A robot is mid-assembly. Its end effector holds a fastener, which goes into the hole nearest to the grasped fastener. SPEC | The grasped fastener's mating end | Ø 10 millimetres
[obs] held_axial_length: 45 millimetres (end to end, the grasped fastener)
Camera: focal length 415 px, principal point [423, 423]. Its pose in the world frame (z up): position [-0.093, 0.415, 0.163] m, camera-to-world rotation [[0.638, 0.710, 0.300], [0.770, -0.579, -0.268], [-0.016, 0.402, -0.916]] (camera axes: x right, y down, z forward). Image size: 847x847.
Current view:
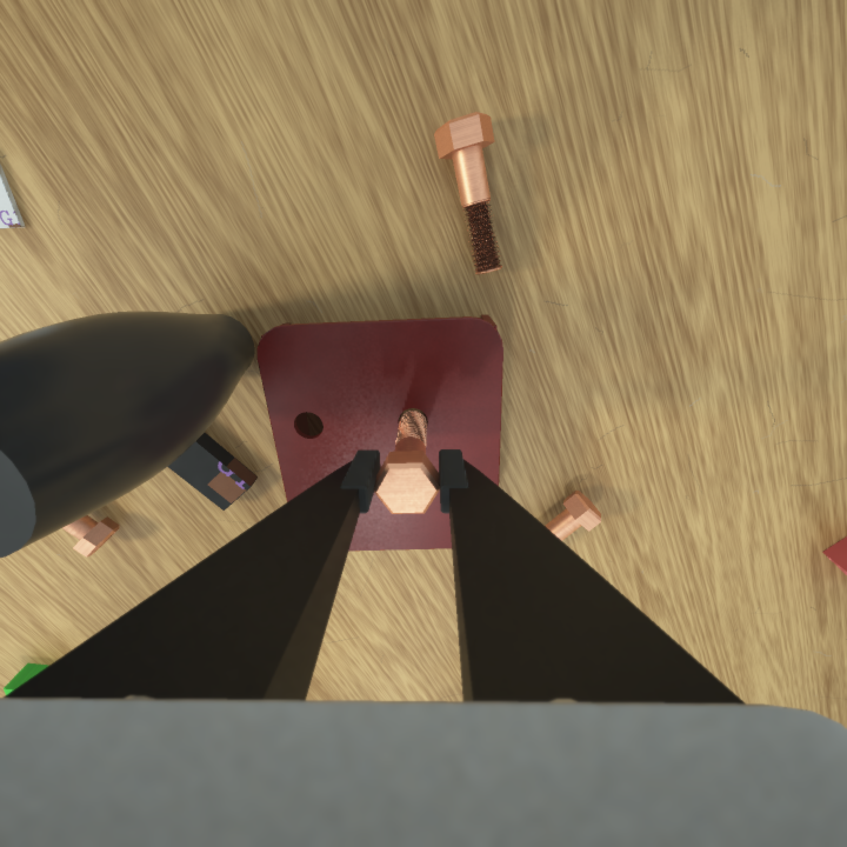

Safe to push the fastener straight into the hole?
Yes. It's lined up and straight, so slide it straight in.
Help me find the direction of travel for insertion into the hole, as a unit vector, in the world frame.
[0.00, 0.00, -1.00]
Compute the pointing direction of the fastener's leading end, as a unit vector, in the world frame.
[0.00, 0.00, -1.00]
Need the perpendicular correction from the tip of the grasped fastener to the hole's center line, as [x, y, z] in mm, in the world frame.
[-0.1, 0.1, 0.0]
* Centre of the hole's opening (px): [413, 422]
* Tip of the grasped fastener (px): [413, 422]
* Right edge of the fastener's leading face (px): [426, 423]
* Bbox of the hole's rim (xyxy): [398, 408, 427, 435]
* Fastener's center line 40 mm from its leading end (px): [407, 481]
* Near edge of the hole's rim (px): [414, 408]
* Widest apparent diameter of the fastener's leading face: 27 px
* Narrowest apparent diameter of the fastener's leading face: 24 px
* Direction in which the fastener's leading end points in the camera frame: [0.02, -0.40, 0.92]
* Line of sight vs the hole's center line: 24 degrees
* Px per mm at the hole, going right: 2.8
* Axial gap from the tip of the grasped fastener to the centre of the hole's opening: 0.1 mm
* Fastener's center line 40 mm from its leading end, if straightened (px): [407, 481]
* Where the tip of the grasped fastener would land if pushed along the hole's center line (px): [413, 422]
